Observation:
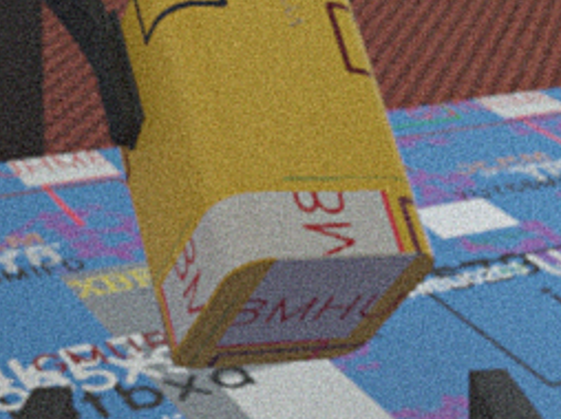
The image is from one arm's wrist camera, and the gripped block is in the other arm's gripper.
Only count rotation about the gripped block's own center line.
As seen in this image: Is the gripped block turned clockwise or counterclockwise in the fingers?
Clockwise

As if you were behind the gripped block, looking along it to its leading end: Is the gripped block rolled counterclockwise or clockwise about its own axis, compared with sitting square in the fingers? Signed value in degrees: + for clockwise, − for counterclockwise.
-6

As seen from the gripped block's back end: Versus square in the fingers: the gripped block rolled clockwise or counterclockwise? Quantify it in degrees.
Counterclockwise, 6°
